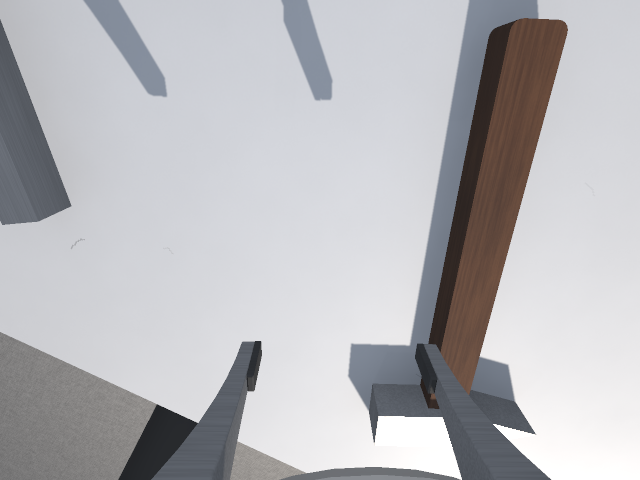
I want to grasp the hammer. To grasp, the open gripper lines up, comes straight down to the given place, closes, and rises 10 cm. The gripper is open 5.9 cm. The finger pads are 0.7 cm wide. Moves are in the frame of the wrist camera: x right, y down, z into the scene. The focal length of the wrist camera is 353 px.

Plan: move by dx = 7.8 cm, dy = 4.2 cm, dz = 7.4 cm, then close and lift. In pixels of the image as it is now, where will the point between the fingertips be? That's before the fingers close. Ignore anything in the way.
(463, 380)

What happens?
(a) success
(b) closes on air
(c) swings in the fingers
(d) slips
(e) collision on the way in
a

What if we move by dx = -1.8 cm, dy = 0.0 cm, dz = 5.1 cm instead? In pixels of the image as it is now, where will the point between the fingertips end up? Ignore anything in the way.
(299, 319)

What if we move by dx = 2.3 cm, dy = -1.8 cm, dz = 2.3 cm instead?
(387, 292)
